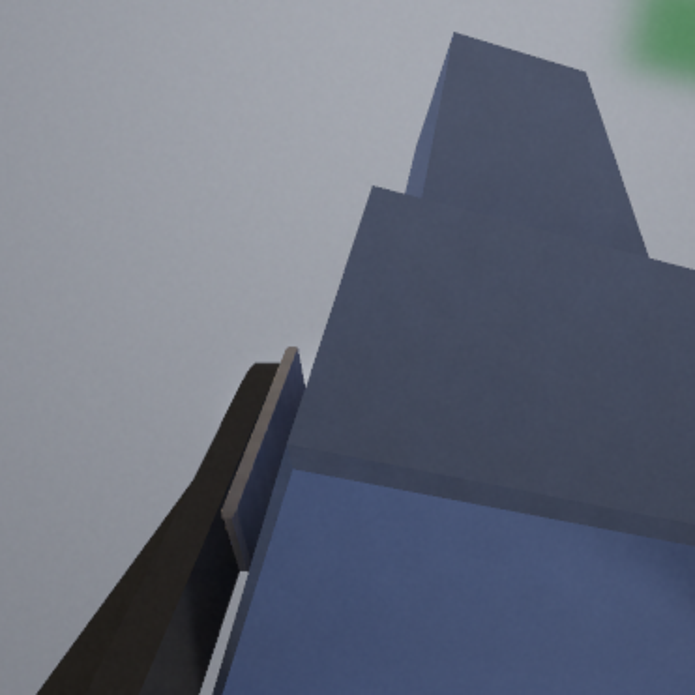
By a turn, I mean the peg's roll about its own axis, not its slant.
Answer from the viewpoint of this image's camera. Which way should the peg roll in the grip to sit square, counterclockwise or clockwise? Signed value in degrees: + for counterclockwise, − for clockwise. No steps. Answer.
18.6
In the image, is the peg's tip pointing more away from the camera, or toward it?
away
